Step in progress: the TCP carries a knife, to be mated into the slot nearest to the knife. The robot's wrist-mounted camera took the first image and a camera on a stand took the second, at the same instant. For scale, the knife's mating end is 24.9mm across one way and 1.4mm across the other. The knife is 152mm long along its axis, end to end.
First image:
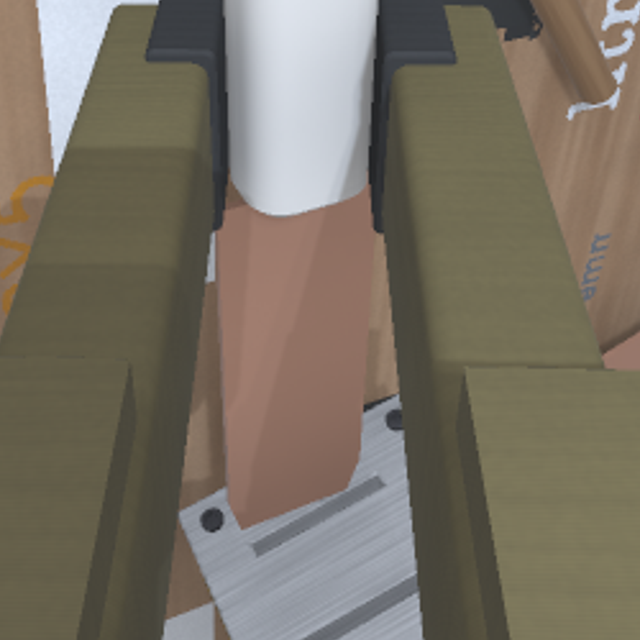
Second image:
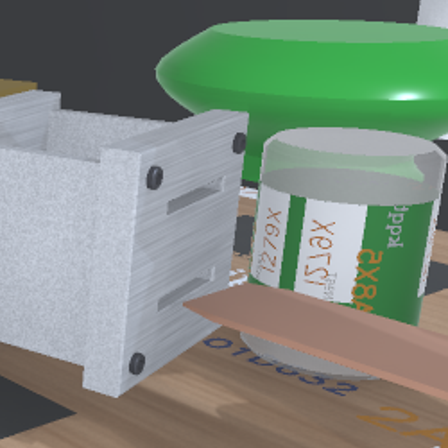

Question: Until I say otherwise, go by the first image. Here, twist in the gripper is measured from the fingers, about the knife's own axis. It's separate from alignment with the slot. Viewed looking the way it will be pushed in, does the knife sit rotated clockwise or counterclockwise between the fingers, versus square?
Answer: counterclockwise
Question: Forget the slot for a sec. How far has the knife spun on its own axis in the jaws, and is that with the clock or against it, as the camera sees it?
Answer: 26 degrees against the clock
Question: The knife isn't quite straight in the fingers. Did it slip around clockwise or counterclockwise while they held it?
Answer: It slipped around counterclockwise, 26 degrees.
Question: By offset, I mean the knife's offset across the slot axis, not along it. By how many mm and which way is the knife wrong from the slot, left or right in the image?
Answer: 3.7 mm left
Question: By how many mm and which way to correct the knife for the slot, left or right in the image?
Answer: 3.7 mm right
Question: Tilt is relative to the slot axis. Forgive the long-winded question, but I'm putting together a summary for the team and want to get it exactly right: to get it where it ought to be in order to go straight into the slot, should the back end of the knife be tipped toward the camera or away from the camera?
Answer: Toward
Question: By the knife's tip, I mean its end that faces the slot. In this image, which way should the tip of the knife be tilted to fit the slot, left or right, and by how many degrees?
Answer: Right, 12 degrees
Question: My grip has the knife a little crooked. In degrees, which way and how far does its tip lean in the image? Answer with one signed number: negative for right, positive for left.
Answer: 12°
